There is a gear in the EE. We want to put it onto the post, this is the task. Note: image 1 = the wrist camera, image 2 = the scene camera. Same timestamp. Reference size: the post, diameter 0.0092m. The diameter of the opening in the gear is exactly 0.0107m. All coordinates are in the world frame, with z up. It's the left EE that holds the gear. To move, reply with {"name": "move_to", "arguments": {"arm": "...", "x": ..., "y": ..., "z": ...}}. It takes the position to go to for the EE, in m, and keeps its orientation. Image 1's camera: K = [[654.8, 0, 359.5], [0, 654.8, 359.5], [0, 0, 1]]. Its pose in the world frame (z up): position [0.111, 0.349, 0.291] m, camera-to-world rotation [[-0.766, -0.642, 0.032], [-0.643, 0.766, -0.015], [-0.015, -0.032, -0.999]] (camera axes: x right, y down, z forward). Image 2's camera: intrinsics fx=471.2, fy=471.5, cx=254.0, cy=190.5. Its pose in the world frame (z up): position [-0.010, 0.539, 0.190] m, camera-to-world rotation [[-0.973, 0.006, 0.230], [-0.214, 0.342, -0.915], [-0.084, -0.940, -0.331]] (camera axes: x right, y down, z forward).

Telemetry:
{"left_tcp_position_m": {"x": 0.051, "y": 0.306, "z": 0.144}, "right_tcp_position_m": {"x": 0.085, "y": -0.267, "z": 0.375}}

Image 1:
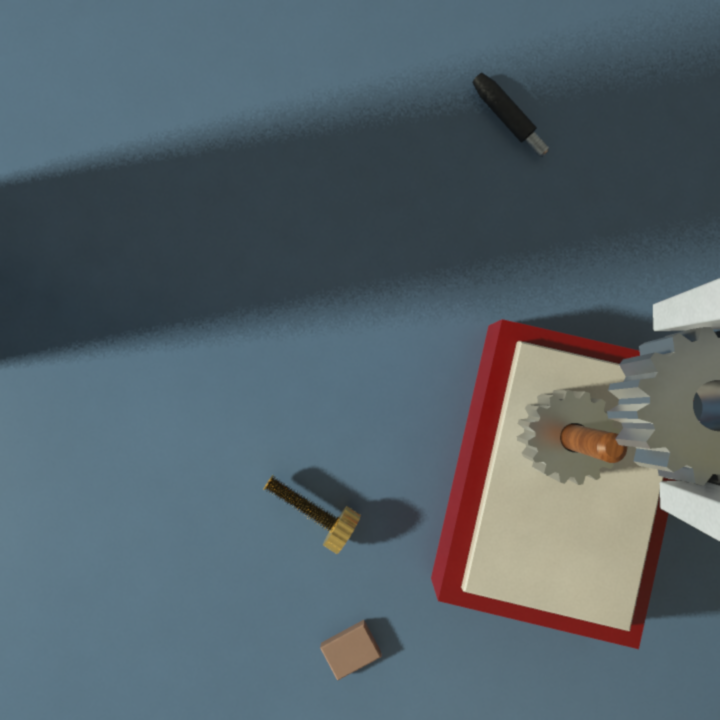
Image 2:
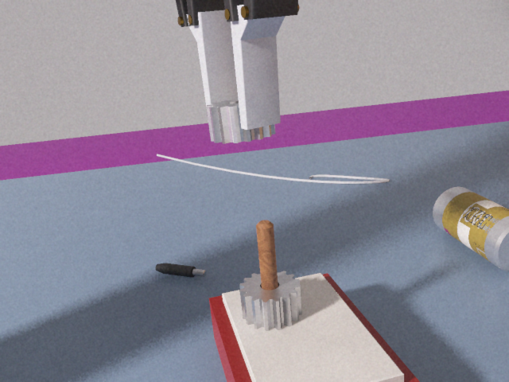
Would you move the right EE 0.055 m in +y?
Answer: {"name": "move_to", "arguments": {"arm": "right", "x": 0.085, "y": -0.212, "z": 0.375}}
